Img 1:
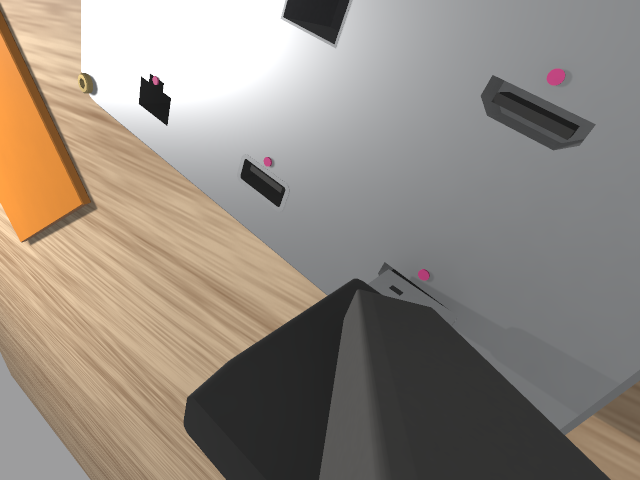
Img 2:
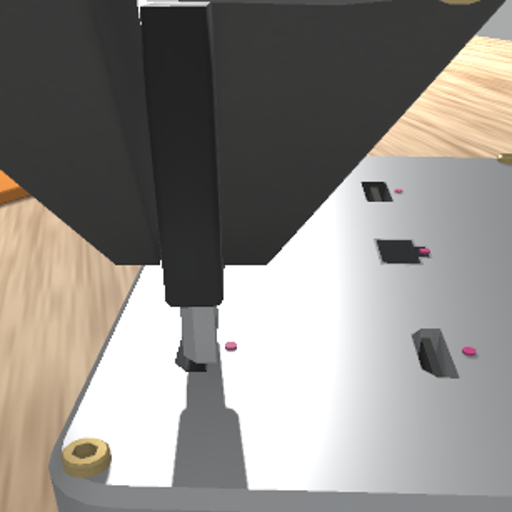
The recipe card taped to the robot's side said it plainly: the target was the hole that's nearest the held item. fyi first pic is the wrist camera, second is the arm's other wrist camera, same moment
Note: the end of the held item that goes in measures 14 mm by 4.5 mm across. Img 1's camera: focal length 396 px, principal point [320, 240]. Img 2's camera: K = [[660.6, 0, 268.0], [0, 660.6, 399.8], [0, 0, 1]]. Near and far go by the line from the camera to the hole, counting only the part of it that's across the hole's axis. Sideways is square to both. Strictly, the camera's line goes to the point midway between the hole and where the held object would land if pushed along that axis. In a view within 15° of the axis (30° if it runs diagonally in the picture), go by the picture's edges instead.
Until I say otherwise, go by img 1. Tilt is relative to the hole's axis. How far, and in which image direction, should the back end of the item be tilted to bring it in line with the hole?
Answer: 2° to the right
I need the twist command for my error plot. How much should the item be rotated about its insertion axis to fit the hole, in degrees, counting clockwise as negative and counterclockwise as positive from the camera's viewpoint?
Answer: -4°
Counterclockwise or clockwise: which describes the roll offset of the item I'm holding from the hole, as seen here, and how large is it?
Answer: Counterclockwise, 4°.
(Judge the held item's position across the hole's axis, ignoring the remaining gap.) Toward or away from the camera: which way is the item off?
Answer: Toward the camera
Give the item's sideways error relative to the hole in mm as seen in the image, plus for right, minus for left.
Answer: +1.5 mm
